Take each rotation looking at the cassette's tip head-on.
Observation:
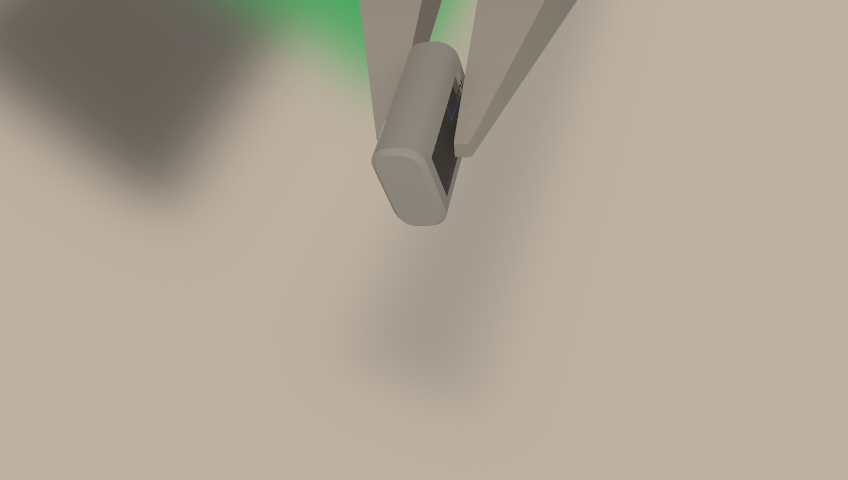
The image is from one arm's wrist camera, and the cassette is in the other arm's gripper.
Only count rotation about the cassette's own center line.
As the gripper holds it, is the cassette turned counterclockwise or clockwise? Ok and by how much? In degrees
Counterclockwise, 12 degrees
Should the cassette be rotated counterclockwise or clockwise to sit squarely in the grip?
Clockwise
